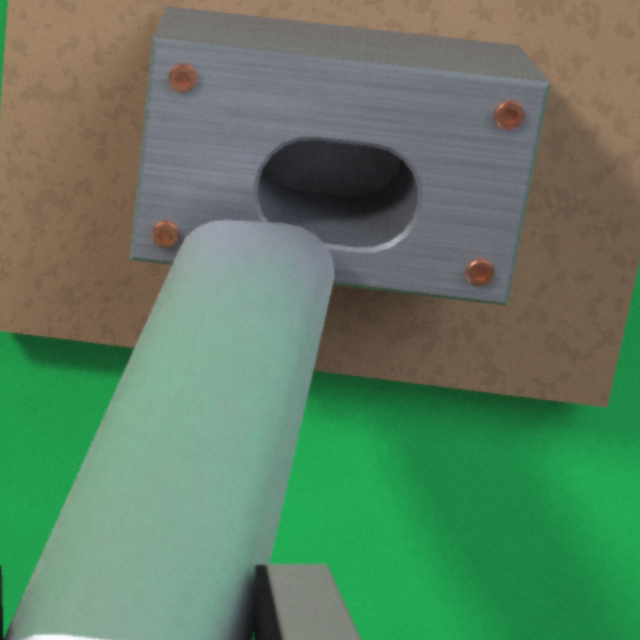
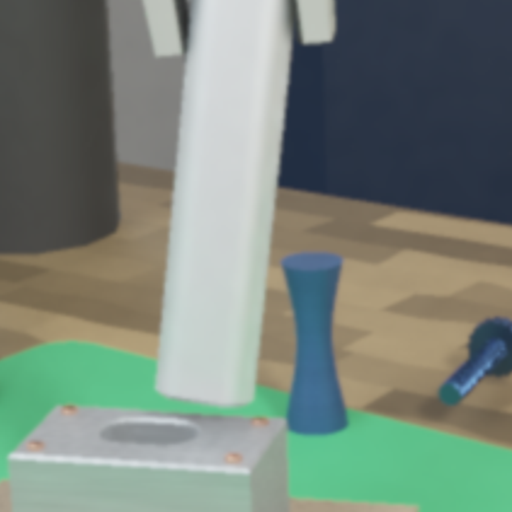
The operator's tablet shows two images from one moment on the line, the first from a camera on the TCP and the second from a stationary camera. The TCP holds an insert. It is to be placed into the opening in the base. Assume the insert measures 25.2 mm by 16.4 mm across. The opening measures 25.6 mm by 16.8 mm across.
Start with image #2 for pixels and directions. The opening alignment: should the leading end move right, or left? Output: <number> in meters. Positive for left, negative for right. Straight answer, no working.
0.0145

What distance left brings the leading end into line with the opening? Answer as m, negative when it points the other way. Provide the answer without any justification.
0.0145

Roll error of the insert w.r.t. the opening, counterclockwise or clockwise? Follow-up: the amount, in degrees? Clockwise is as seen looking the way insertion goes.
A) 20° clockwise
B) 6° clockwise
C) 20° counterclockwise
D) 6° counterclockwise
D

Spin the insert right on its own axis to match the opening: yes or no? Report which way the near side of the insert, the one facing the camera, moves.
no

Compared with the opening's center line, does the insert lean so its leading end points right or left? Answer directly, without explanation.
left

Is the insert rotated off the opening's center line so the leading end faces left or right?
left

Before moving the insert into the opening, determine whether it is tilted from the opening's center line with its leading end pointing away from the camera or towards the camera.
towards

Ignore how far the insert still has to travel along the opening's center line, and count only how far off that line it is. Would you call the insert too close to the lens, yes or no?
No

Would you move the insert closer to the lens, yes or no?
Yes
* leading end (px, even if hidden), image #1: [256, 266]
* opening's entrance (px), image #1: [337, 195]
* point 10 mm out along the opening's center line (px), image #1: [339, 212]
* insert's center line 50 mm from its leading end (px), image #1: [203, 423]
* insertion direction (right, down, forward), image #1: [0.10, -0.33, 0.94]
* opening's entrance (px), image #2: [148, 431]
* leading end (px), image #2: [204, 397]
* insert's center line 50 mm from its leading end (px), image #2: [223, 204]
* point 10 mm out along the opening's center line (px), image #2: [146, 393]
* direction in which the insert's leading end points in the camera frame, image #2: [-0.12, 0.95, 0.30]
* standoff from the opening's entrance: 0.0055 m
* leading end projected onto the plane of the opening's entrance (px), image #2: [205, 417]
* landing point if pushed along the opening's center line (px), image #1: [256, 255]

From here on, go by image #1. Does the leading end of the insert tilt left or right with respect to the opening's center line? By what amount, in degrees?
right, 8°

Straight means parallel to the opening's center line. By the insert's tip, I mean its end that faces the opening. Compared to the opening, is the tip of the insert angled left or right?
Right.
